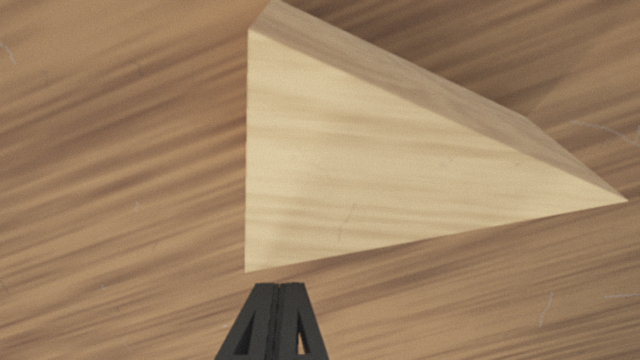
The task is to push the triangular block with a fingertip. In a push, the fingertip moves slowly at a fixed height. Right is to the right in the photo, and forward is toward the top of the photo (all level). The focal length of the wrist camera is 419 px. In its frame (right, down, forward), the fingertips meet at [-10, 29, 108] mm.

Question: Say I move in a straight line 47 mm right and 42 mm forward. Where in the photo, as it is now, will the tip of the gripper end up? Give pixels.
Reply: [497, 144]

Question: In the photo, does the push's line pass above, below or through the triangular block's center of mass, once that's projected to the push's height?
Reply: Below it

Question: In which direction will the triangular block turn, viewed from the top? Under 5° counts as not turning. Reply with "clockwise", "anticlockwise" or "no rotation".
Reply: anticlockwise
